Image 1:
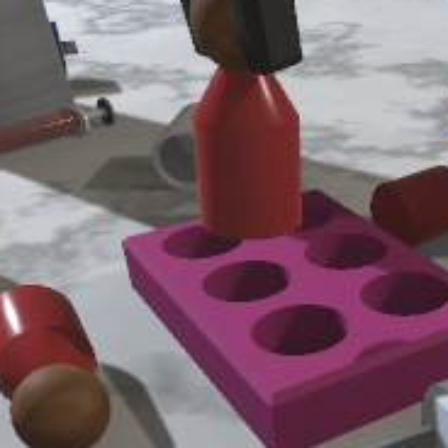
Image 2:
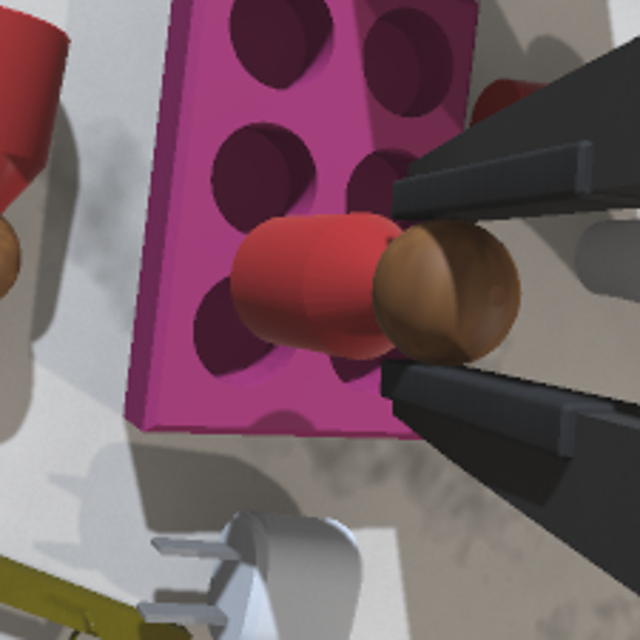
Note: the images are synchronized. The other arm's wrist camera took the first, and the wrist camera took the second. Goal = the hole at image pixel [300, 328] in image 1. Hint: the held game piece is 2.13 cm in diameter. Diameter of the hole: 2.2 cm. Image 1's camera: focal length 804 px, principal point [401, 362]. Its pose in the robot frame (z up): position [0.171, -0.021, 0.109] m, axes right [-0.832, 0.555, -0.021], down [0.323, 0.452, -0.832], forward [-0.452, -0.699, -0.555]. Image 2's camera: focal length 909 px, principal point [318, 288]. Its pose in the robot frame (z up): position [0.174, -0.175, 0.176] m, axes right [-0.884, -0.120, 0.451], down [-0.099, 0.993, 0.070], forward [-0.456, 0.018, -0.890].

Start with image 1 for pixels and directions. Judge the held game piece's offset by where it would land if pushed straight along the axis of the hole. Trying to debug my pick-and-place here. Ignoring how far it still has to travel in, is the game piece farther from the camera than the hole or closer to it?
Farther
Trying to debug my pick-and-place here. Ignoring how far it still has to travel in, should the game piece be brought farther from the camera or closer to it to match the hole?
Closer
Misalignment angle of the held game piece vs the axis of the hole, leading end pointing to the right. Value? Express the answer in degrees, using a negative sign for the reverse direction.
-4
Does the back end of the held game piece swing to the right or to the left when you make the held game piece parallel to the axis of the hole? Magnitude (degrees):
4° left
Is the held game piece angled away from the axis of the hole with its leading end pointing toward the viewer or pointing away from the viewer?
toward
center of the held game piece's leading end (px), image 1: [252, 223]
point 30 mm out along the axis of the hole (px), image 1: [286, 202]
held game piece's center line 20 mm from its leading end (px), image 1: [247, 128]
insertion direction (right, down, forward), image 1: [0.02, 0.83, 0.55]
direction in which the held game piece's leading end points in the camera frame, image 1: [-0.04, 0.87, 0.48]
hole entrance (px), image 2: [248, 329]
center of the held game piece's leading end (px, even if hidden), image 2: [286, 280]
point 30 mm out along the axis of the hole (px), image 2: [319, 350]
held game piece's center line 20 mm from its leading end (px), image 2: [354, 285]
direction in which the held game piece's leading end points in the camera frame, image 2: [-0.54, -0.04, 0.84]
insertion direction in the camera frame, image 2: [-0.45, -0.07, 0.89]
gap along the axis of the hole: 22.7 mm
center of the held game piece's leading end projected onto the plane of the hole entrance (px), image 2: [235, 273]
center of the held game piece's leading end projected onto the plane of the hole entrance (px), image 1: [264, 314]
